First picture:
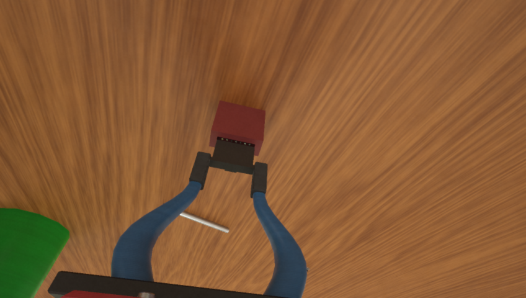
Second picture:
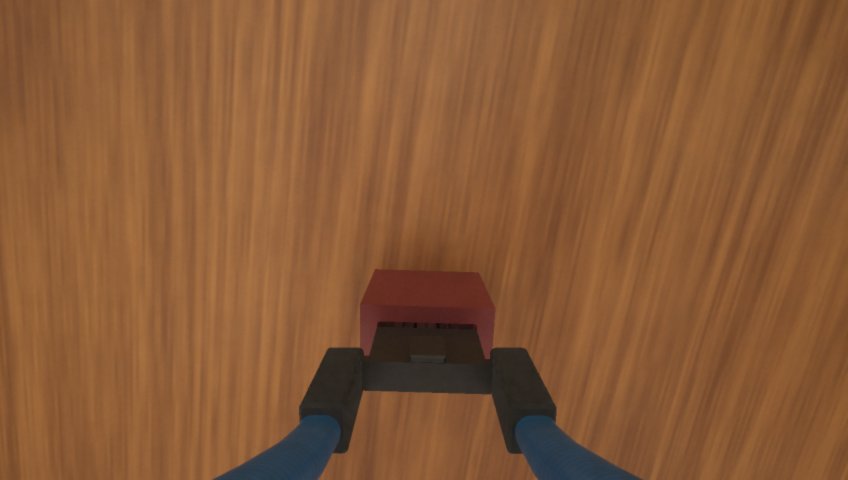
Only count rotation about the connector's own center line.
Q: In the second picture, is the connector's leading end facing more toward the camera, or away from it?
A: Away
